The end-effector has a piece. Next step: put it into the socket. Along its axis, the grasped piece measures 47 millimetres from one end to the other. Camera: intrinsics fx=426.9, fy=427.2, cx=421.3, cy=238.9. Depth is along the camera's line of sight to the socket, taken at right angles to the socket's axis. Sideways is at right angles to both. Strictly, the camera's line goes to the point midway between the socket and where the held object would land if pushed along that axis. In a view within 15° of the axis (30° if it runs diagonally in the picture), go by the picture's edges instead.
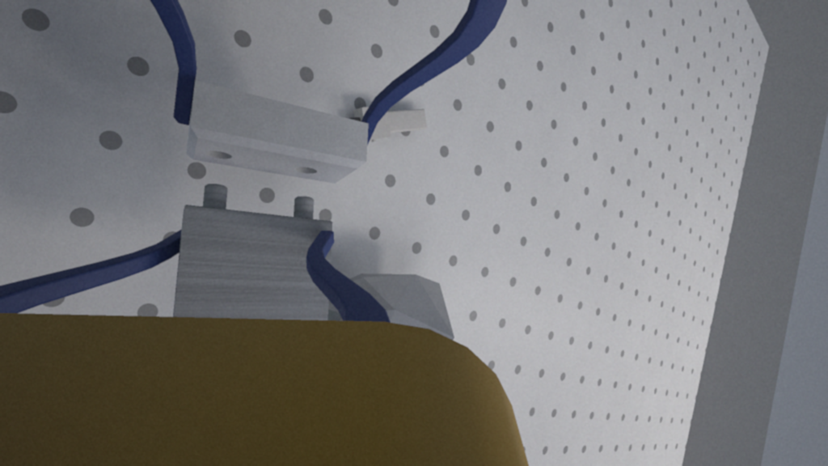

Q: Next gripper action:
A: It's lined up and straight, so slide it straight in.

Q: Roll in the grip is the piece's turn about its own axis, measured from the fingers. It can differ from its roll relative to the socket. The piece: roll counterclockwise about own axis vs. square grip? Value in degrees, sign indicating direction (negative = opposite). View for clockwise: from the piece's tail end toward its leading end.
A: -30

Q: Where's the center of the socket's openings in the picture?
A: [264, 163]

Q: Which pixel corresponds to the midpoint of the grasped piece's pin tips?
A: [262, 192]

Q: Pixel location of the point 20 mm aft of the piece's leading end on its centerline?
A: [258, 251]

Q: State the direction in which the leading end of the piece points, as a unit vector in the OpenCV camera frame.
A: [0.02, -0.99, 0.14]

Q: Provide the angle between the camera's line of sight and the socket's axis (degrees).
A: 73

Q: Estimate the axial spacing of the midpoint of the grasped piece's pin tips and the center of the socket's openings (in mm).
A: 10

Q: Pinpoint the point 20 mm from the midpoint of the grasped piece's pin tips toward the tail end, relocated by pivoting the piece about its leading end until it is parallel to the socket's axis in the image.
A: [257, 251]

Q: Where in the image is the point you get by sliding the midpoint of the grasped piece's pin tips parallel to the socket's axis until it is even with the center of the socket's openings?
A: [265, 163]
